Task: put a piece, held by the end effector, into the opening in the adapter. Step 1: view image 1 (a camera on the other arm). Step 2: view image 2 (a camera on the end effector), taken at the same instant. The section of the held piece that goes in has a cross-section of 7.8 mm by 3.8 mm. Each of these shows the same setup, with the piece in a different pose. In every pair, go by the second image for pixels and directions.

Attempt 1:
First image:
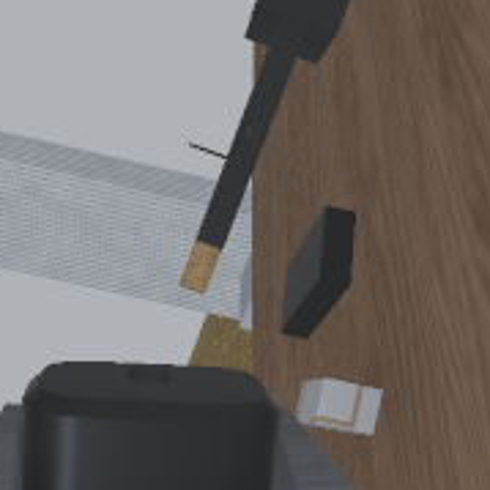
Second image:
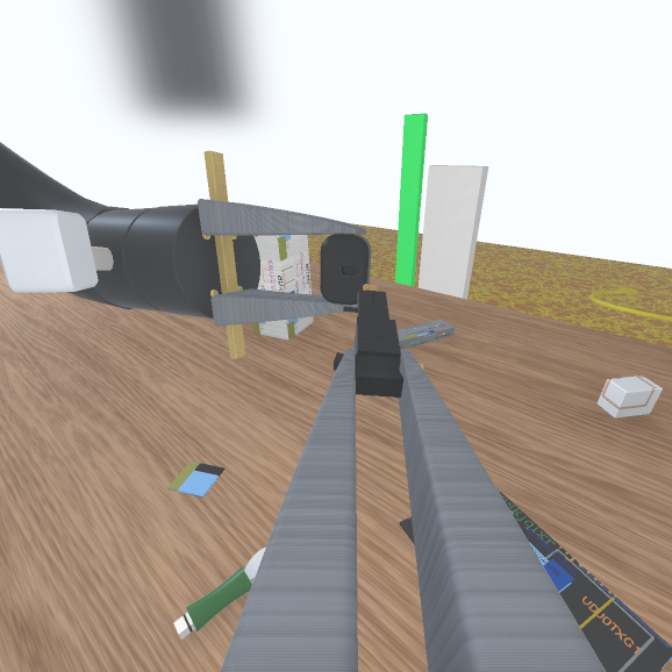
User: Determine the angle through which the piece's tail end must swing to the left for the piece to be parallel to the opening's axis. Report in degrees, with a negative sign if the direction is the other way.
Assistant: 6.7
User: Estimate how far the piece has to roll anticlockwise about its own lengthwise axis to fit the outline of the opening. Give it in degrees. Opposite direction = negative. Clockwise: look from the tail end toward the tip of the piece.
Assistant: 3.9
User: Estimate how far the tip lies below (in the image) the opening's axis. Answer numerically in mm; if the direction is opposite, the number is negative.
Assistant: 6.5
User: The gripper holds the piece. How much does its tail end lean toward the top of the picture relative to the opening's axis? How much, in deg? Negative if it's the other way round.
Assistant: -17.9
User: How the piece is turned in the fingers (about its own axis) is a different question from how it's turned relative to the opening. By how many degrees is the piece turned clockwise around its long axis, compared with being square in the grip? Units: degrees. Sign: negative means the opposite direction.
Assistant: 3.9
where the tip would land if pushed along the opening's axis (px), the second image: (372, 284)
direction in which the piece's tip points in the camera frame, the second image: [0.00, -0.62, 0.78]

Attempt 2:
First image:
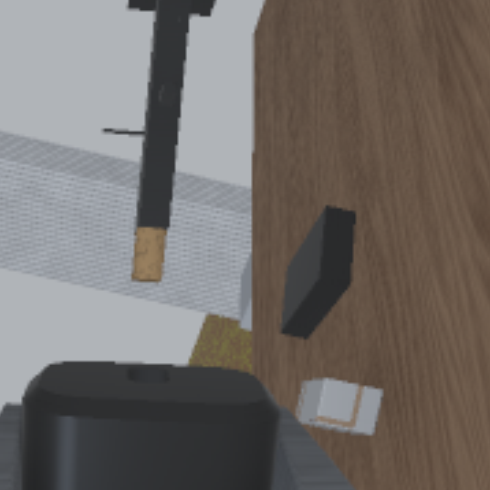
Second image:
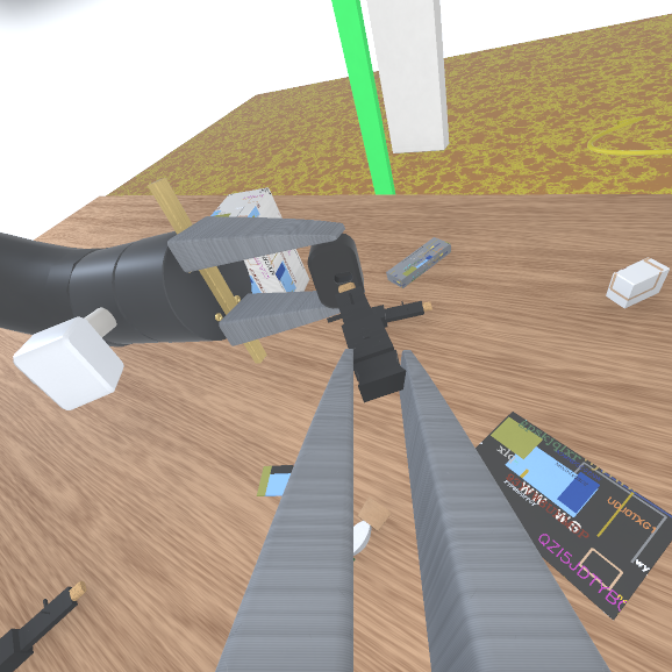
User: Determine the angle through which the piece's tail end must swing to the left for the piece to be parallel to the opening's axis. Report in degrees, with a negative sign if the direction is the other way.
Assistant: 10.9
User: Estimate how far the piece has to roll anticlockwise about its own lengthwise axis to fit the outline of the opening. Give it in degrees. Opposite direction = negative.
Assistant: -1.5
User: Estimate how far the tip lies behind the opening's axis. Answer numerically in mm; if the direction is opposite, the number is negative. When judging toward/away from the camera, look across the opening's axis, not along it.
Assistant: -1.5
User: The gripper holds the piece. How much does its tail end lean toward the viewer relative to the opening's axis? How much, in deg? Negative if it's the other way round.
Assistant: 0.8
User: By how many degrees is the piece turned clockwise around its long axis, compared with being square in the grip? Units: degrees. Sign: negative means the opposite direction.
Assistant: -16.9
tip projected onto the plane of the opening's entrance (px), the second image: (346, 275)
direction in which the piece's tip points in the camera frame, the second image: [-0.20, -0.62, 0.76]

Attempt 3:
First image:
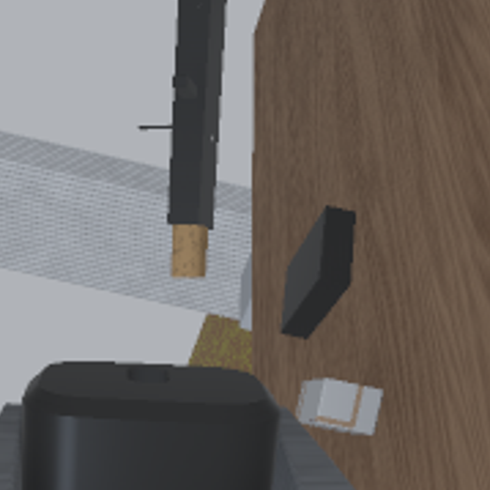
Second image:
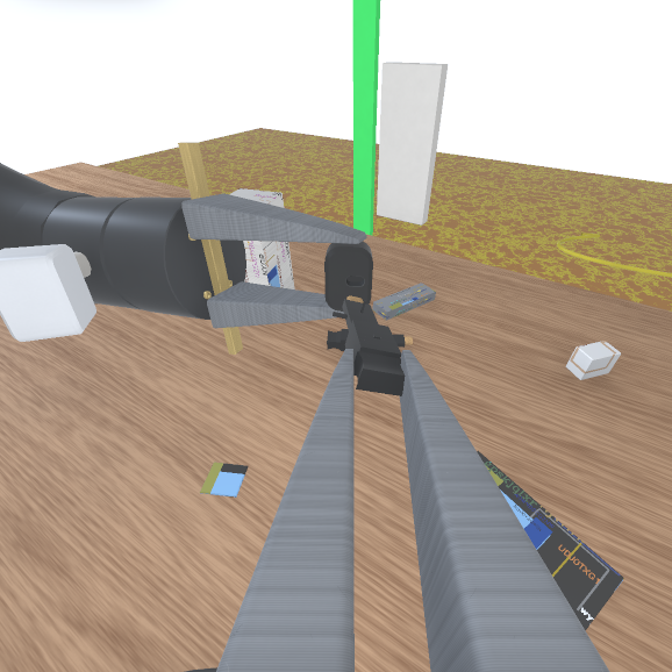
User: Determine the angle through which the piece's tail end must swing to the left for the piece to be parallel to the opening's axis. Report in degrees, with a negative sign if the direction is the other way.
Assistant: 7.3
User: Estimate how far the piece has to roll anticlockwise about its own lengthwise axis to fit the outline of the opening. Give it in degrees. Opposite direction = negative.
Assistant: 14.2
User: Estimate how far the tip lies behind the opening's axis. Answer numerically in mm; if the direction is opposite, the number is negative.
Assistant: 4.5
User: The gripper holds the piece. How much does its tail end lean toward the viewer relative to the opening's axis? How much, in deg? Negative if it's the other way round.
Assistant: 0.3
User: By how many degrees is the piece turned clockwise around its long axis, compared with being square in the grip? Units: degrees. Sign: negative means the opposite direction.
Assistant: 14.1
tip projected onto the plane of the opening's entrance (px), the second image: (354, 290)
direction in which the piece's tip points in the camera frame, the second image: [-0.13, -0.53, 0.84]

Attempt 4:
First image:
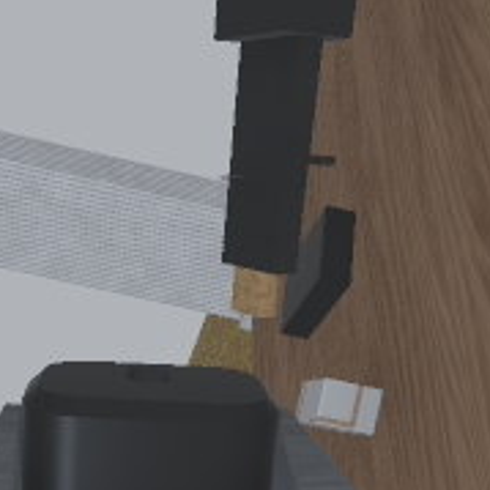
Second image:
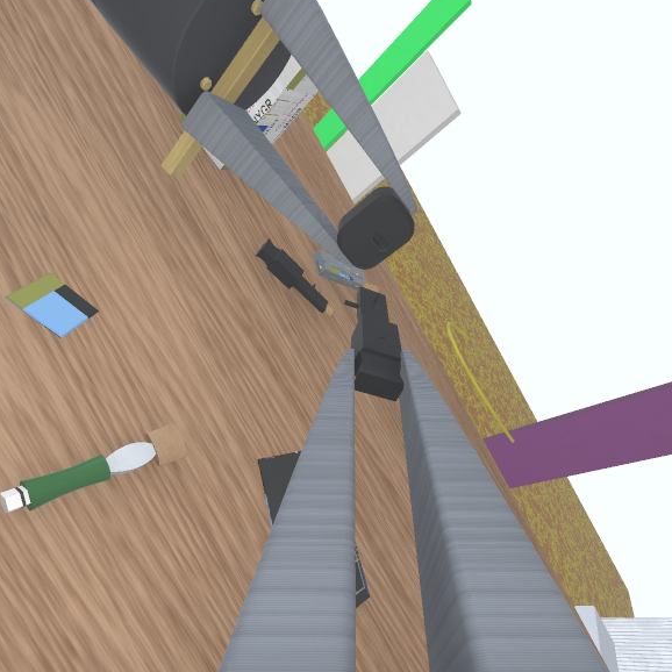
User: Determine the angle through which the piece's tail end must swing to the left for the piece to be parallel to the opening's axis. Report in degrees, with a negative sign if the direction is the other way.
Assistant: -0.4
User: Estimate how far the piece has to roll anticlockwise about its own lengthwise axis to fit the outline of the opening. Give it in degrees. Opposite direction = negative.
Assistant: -30.1
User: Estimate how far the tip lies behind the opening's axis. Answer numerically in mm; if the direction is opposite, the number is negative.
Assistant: 17.9
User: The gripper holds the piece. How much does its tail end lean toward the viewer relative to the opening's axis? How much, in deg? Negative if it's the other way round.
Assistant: 1.0
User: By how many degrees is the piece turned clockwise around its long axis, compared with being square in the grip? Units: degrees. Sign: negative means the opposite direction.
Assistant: 19.2
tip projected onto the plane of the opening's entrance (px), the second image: (370, 280)
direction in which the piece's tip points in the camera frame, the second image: [0.00, -0.62, 0.78]

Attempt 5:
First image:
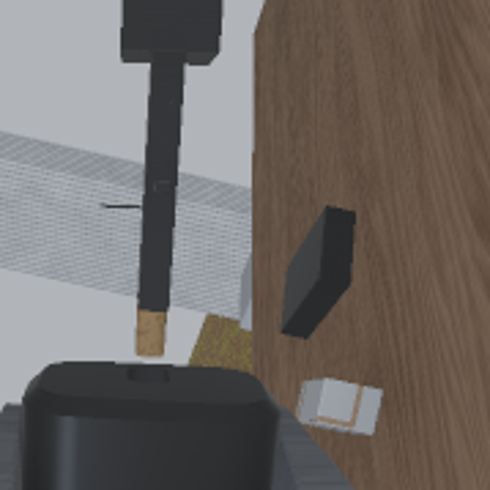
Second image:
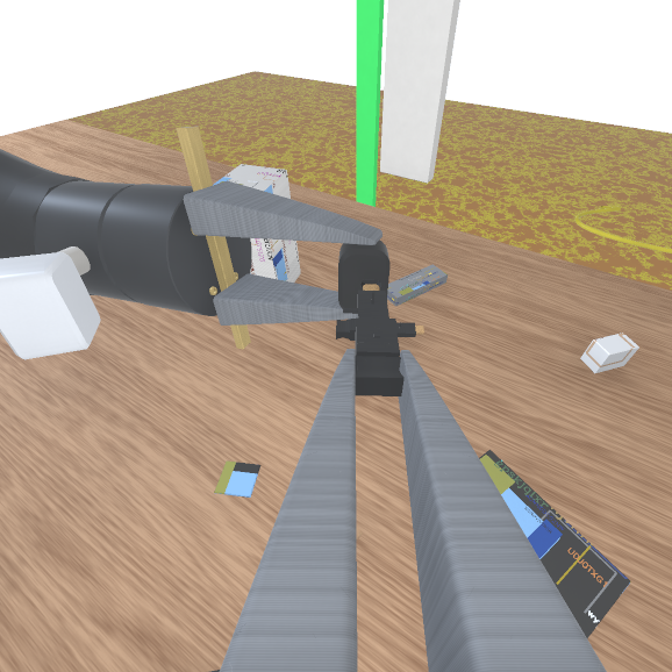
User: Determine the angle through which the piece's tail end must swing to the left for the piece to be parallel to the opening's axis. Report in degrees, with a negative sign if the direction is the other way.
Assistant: 0.0
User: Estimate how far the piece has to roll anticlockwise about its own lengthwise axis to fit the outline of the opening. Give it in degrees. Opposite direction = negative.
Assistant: 0.0
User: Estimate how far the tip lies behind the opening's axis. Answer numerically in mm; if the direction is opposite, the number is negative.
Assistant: 0.0
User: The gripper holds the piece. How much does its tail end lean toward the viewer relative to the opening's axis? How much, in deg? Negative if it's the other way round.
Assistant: 0.0
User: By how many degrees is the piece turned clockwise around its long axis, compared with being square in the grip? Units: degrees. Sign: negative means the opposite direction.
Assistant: 0.0
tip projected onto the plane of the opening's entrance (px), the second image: (370, 284)
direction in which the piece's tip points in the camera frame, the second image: [0.00, -0.62, 0.78]
